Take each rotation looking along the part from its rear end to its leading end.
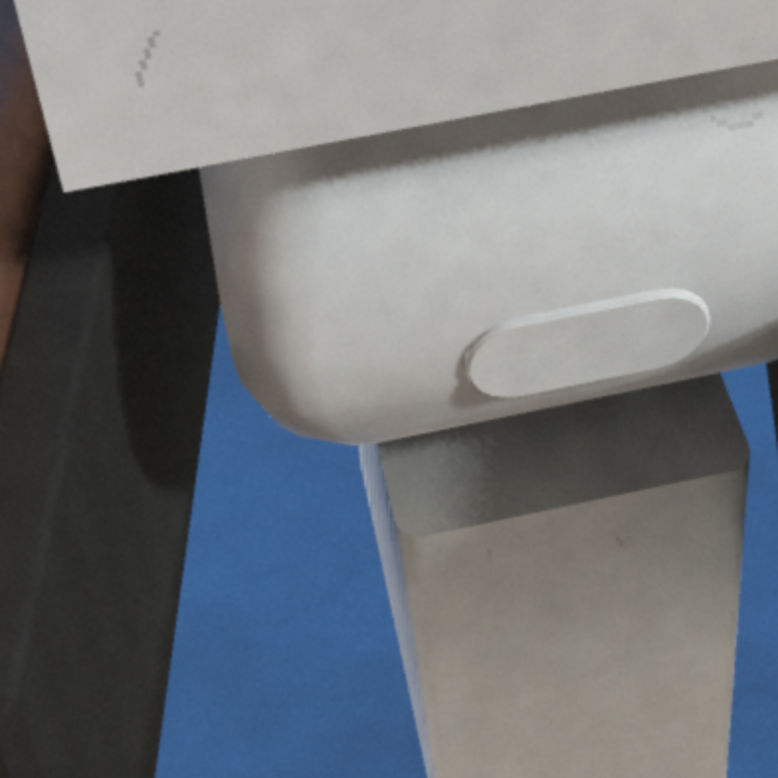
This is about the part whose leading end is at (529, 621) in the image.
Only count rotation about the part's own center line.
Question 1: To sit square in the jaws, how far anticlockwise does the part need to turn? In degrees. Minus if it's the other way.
-12
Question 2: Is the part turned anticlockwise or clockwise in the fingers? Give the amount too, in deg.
anticlockwise, 12°
